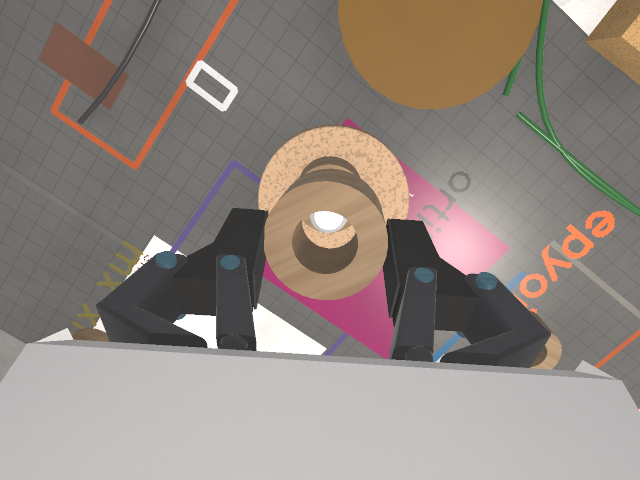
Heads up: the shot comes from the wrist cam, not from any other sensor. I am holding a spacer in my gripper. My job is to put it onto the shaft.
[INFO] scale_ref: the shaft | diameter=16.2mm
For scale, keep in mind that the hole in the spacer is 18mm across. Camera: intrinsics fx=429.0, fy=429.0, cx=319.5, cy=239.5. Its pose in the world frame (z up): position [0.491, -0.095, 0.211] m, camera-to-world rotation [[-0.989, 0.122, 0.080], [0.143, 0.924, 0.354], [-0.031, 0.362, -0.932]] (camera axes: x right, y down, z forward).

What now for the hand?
Tilt the spacer's tail end 3° right and 3° to the far side, pivoting on its leading end. Move the spacer 12 mm to the far side. Then slide it straight on.
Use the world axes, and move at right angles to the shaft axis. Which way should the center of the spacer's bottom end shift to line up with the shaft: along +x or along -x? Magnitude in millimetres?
3 mm +x
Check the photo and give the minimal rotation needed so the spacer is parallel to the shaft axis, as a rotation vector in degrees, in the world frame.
[-4, -3, 0]
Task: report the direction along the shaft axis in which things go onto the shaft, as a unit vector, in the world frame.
[0.00, 0.00, -1.00]
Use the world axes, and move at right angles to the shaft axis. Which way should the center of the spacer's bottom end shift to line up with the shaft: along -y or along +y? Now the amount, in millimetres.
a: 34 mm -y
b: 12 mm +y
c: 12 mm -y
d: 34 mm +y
b
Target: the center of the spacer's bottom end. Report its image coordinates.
[329, 221]
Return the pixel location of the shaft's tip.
[328, 216]
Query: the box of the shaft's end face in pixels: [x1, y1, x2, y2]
[314, 202, 343, 230]
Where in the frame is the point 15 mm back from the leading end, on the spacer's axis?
[326, 235]
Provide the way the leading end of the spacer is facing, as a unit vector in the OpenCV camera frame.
[0.08, -0.31, 0.95]
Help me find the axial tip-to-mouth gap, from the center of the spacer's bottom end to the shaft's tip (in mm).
43
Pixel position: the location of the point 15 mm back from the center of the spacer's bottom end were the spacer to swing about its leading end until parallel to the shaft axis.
[329, 238]
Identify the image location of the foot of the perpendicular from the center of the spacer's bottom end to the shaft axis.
[327, 257]
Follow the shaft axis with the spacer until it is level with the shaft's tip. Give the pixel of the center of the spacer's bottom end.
[330, 187]
